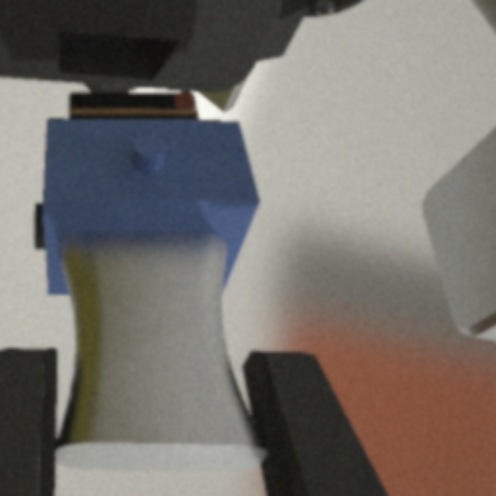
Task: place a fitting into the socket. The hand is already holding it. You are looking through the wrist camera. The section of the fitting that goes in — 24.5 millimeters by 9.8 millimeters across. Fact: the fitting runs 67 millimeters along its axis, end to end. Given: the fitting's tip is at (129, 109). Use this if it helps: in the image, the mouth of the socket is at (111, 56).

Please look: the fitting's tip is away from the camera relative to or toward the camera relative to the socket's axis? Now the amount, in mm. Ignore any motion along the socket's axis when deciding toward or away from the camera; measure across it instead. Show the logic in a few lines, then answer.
Tip at (129, 109), socket at (111, 56)
Gap along the axis ≈ 9.7 mm
Pushed straight in, it lands at (126, 76)
Its miss has a component of 21.1 px away from the camera
Scale that way ≈ 3.65 px/mm
Offset = 21.1 / 3.65 = 5.8 mm
So: away, 5.8 mm

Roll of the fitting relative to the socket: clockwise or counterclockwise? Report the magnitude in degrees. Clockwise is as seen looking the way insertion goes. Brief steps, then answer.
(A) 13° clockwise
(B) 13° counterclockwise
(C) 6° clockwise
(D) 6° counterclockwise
Across its tip, its midline runs from (73, 109) to (186, 109)
Matched to the socket, that would run from (73, 104) to (184, 114)
So it's rolled about 6° counterclockwise
So: D

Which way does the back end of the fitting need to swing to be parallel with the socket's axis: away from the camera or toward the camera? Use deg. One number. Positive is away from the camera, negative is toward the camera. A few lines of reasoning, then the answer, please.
If it were straight, the fitting would be seen about 46° from end-on
It's seen about 42° from end-on
Its back end leans 46 - 42 = 4° toward the camera, so its tip points away from the camera
So: 4

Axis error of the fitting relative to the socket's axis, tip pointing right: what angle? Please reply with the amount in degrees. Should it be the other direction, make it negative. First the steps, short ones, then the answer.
Tip at (129, 109)
50 mm back along its center line: (149, 338)
If it were straight, that would be at (153, 348)
The difference has a component of 3.5 px left
At about 6.75 px/mm, that's 3.5 / 6.75 = 0.5 mm
Its back end leans asin(0.5 / 50) = 1° that way, so its tip points right
So: 1

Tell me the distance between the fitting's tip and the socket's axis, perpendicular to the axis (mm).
6.4 mm
